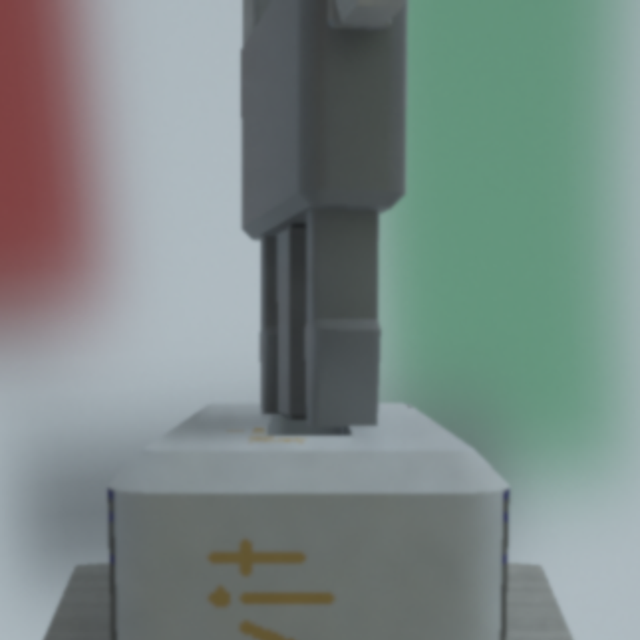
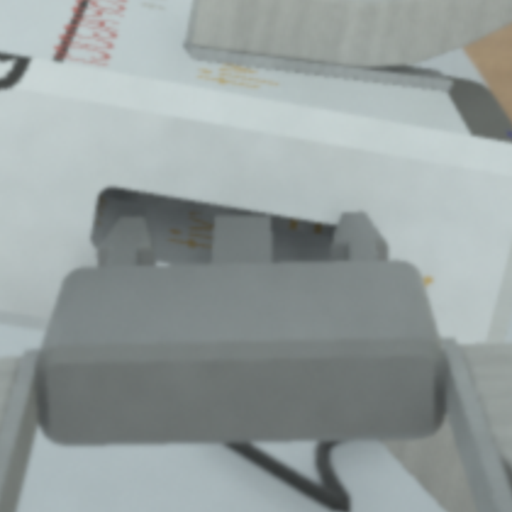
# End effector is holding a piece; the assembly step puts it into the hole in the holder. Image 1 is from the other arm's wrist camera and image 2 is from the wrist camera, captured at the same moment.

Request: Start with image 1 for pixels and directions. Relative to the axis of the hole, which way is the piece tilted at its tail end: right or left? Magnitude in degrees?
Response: 0°

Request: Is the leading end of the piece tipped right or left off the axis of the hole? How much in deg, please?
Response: 0°

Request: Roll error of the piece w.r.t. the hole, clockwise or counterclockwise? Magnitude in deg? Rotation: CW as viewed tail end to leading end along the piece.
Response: Counterclockwise, 12°

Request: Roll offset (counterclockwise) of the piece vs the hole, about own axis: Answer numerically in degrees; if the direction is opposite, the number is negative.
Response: 12

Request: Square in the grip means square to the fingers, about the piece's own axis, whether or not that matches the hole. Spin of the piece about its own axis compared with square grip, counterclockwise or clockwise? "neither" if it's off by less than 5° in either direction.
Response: neither
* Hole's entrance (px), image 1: (308, 423)
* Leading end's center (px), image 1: (313, 419)
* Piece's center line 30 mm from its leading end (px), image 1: (314, 59)
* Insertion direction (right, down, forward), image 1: [0.00, 0.99, 0.13]
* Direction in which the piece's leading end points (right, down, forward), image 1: [0.00, 0.99, 0.11]
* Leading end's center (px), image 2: (243, 240)
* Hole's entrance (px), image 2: (238, 242)
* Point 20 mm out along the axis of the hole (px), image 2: (240, 324)
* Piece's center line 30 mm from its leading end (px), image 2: (241, 372)
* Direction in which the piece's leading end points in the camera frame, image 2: [0.01, -0.34, 0.94]
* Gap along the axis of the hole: 0 mm
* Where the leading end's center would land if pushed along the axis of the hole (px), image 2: (243, 238)
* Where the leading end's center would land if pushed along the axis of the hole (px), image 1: (313, 423)

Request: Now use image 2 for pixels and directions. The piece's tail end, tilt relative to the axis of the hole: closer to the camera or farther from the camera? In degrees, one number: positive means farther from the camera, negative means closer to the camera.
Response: 0

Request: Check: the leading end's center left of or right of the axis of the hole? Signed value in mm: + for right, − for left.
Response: 1

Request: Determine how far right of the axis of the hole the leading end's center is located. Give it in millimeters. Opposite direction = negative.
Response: 1
